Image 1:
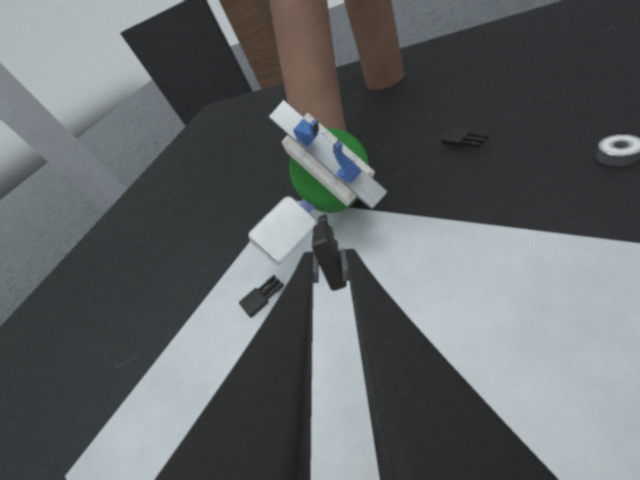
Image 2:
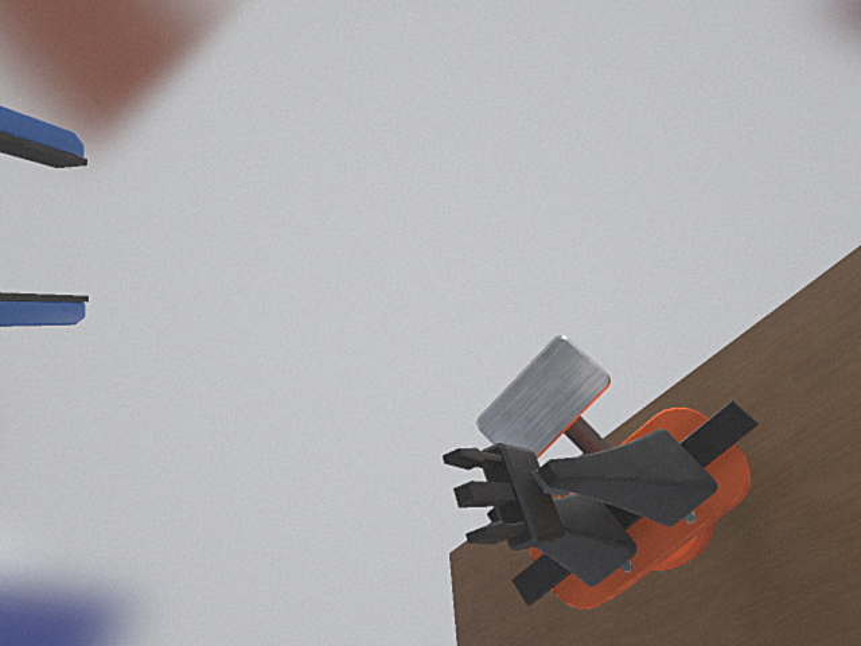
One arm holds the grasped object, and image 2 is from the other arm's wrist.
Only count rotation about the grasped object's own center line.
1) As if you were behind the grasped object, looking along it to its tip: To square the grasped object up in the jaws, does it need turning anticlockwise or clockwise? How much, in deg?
Clockwise, 18°
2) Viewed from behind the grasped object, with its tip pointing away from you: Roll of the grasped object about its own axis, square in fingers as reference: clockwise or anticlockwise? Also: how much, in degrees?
Anticlockwise, 18°
